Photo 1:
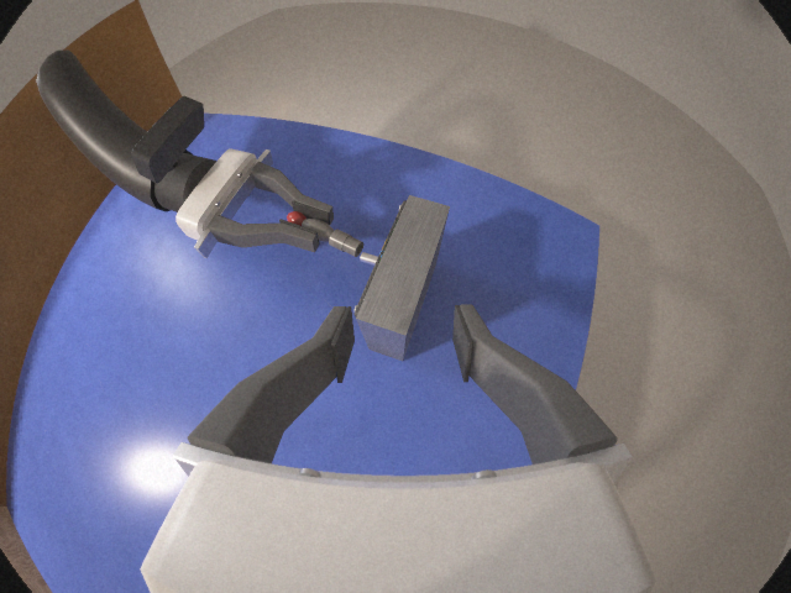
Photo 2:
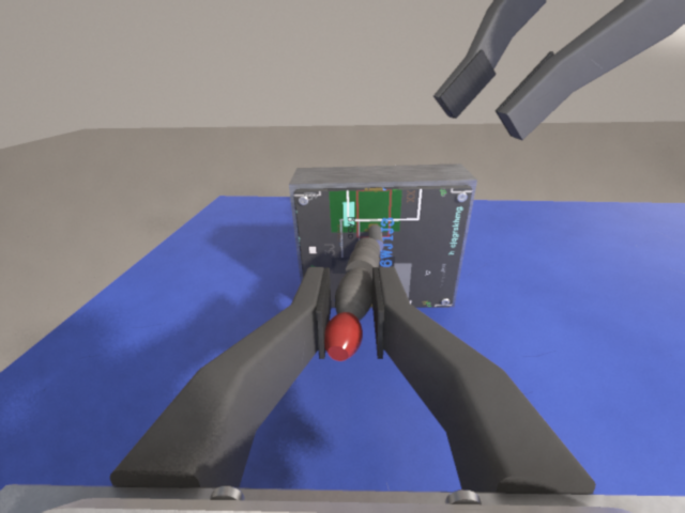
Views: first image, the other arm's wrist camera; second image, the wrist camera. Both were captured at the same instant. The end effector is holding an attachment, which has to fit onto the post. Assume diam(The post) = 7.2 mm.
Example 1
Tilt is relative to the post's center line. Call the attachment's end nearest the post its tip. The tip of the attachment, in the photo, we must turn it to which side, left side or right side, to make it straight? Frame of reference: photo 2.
left
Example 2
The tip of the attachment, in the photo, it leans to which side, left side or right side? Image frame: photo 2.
right
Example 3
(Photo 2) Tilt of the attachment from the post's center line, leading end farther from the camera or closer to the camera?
farther
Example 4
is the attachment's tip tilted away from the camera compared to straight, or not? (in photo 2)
yes
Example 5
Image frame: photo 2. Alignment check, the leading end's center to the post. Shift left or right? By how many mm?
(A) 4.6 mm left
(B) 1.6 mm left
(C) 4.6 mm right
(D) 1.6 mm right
C
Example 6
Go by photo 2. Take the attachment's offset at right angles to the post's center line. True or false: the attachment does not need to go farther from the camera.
False
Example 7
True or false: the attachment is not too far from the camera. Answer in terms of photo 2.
True
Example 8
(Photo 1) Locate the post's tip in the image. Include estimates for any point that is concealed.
(361, 256)
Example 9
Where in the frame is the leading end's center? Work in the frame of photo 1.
(359, 249)
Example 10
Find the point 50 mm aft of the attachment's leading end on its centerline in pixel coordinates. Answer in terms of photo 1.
(308, 225)
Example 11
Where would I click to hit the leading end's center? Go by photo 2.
(367, 248)
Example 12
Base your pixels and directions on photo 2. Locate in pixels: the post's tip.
(376, 246)
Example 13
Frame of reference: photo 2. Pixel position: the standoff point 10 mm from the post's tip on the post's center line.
(377, 256)
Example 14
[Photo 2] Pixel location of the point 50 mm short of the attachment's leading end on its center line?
(350, 311)
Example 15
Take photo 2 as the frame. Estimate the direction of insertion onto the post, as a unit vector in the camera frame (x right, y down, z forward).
[0.03, -0.52, 0.86]
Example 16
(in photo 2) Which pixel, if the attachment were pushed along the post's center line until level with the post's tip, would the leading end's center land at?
(367, 244)
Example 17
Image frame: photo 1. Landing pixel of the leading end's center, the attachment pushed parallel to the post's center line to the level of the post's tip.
(364, 251)
